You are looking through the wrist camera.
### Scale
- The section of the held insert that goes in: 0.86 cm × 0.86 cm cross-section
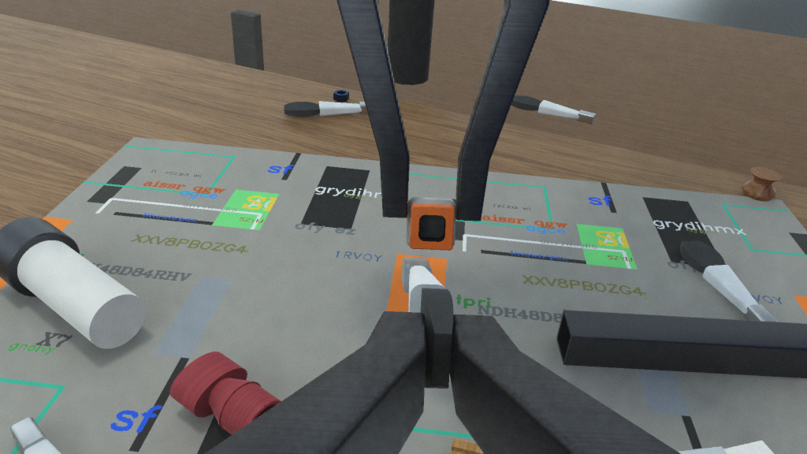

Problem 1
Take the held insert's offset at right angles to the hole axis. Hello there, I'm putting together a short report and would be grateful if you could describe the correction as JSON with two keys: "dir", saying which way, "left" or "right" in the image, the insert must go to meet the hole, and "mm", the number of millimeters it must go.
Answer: {"dir": "right", "mm": 6}

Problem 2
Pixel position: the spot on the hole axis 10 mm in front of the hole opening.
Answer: (432, 232)

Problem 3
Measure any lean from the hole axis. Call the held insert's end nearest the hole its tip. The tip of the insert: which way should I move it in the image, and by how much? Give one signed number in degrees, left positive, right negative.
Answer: -4.2°

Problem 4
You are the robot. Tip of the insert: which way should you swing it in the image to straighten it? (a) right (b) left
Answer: a

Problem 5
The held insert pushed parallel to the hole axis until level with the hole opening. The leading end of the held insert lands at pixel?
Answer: (415, 256)

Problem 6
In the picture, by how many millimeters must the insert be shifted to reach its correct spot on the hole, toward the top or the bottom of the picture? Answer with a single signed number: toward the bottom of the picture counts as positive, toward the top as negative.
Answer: -10 mm

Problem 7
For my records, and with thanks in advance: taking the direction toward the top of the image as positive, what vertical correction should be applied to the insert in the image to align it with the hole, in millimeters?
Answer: +10 mm

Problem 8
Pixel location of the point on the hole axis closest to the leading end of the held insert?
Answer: (433, 238)

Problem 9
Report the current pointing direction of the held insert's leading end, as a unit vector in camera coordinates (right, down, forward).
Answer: [-0.05, -0.16, 0.99]

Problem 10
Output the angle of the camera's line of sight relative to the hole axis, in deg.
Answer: 7.5

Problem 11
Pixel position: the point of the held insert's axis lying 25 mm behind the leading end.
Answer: (420, 289)

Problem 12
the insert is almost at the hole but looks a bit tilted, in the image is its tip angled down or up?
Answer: its tip is angled up.

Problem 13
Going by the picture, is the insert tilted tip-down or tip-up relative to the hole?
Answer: tip-up

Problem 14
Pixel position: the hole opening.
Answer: (432, 228)
